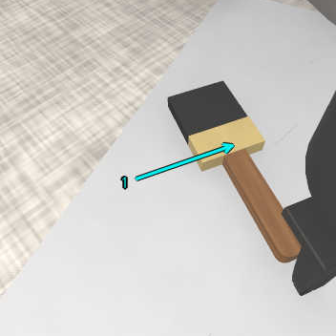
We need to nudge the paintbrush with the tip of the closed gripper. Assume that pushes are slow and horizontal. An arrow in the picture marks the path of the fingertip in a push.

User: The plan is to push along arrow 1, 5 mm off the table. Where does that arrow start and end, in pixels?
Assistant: From (136, 178) to (231, 145)

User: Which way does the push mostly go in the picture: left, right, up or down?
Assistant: right

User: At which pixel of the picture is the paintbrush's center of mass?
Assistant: (227, 146)

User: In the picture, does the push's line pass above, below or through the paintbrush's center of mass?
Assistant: Through it

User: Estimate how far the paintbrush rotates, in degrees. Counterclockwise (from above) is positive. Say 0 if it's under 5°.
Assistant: 0
